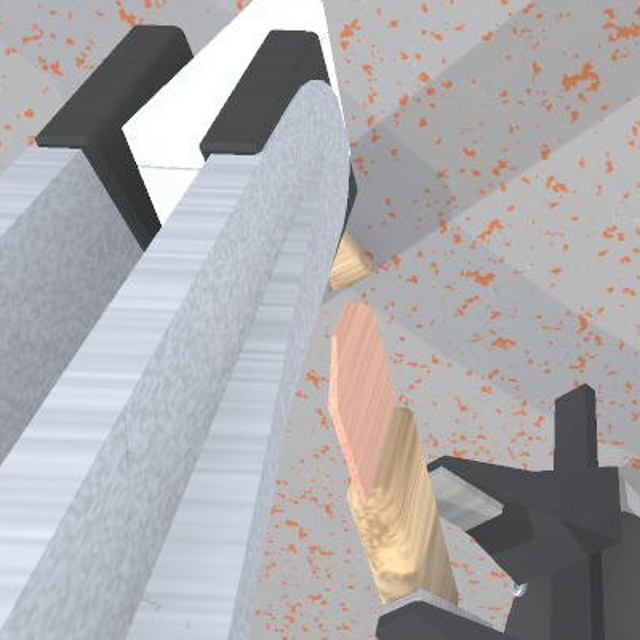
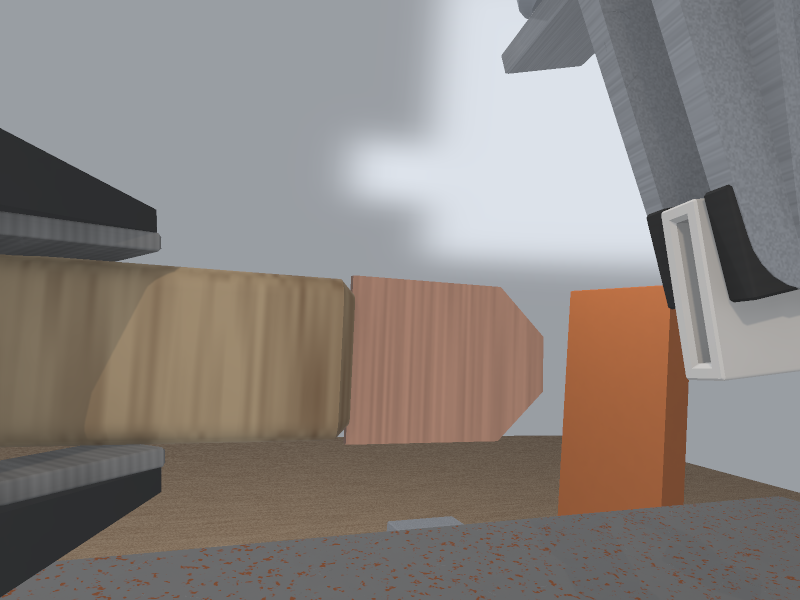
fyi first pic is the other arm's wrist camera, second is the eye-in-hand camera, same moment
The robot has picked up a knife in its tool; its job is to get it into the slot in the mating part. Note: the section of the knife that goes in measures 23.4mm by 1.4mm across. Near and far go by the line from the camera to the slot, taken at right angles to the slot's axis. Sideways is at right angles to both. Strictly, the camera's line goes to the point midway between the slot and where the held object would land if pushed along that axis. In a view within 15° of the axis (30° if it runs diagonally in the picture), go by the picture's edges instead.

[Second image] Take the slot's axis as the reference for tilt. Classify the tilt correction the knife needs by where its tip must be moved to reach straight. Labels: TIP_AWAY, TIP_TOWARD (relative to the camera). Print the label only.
TIP_TOWARD

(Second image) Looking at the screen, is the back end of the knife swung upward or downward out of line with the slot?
upward

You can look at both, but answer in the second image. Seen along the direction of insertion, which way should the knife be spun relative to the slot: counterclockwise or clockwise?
It should be spun counterclockwise.

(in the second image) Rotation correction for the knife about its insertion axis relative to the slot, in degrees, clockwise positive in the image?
-3

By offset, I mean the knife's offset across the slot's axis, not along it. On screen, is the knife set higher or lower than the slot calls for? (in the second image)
lower

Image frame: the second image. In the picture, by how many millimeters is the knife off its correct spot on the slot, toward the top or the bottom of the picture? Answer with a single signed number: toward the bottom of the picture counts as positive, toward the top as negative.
+10 mm
